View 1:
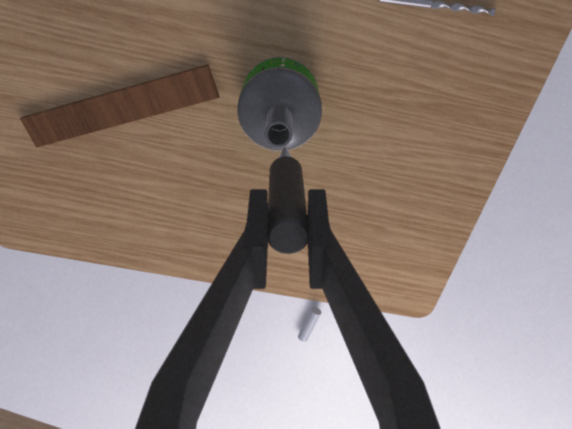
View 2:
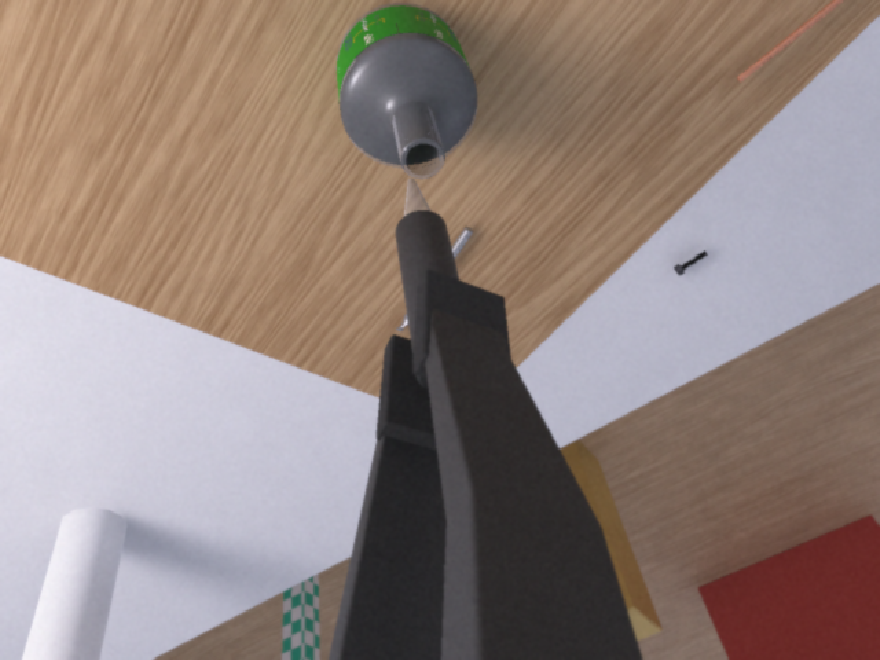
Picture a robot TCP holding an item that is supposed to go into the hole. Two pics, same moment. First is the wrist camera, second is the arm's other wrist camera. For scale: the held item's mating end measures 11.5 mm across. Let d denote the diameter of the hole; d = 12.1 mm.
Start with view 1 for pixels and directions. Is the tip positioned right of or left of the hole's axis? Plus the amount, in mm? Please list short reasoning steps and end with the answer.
Tip at (285, 149), hole at (278, 134)
Gap along the axis ≈ 10.8 mm
Pushed straight in, it lands at (285, 141)
Its miss has a component of 6.8 px right
Scale that way ≈ 1.8 px/mm
Offset = 6.8 / 1.8 = 3.8 mm
Answer: right, 3.8 mm

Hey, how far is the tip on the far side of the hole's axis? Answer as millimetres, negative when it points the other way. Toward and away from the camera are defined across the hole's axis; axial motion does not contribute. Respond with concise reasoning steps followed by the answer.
View 1: tip at (285, 149), hole at (278, 134)
View 2: tip at (411, 181), hole at (423, 159)
Let g be the gap along the axis, d the offset away from view 1's camera, and s the offset to the right in view 1
s ≈ 3.8 mm
In view 1 it looks 7.4 mm out along the axis: 0.34 g + 0.94 d - 0.02 s = 7.4
In view 2 it looks 5.7 mm out along the axis: 0.49 g - 0.54 d + 0.68 s = 5.7
Solving: g = 10.8 mm, d = 4.0 mm
Answer: 4.0

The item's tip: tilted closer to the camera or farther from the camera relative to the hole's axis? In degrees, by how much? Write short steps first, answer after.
If it were straight, the item would be seen about 22° from end-on
It's seen about 22° from end-on
Its rear end leans 22 - 22 = 0°
Answer: 0°
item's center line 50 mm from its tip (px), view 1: (286, 191)
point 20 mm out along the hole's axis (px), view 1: (277, 148)
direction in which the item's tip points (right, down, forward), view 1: [-0.02, -0.50, 0.87]
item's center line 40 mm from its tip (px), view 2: (425, 253)
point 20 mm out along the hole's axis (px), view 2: (430, 190)
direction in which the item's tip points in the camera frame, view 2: [-0.14, -0.68, 0.72]
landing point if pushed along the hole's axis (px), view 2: (407, 165)
